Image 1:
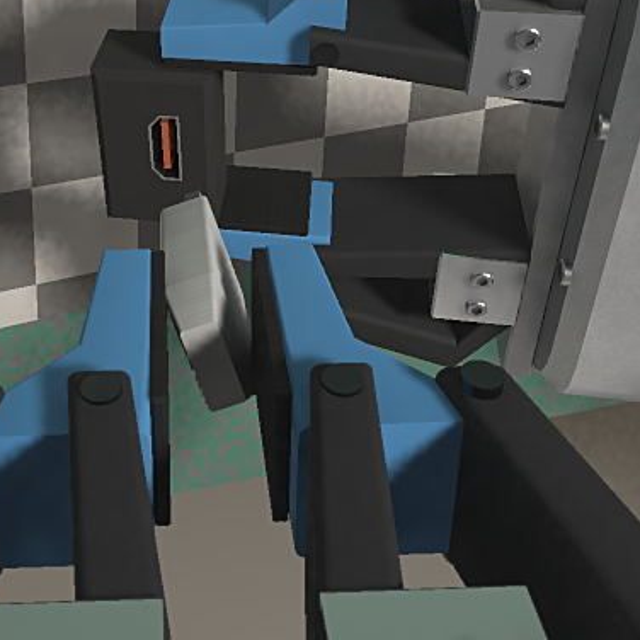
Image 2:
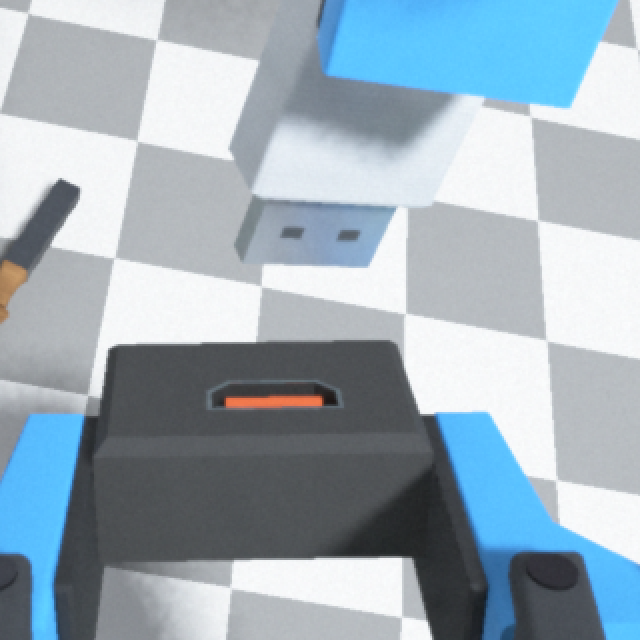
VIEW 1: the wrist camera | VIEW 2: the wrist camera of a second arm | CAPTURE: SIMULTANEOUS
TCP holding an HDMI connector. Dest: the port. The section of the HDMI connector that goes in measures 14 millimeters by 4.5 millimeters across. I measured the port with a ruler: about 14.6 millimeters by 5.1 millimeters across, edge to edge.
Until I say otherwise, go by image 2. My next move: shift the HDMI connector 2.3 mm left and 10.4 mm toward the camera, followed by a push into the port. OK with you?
No. That move goes the wrong way. Tilt the HDMI connector's back end 17.8 degrees left and 10.3 degrees away from the camera, pivoting on its leading end. Turn it 18.1 degrees clockwise, as seen from its back end. Move the HDMI connector 2.3 mm left and 10.4 mm away from the camera. Then push it straight in.
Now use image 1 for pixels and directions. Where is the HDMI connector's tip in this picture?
(200, 229)
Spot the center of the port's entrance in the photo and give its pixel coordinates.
(165, 148)
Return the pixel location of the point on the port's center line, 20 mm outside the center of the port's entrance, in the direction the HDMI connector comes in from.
(144, 217)
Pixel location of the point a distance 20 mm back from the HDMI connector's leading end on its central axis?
(205, 287)
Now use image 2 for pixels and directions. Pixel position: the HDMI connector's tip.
(298, 253)
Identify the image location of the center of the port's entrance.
(273, 394)
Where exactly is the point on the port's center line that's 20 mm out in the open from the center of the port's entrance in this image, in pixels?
(276, 238)
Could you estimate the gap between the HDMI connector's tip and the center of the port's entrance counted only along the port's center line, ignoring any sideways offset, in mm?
23.3
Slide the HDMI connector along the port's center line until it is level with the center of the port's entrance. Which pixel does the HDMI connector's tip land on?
(293, 448)
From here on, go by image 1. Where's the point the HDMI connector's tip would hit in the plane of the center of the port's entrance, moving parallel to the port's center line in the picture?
(218, 146)
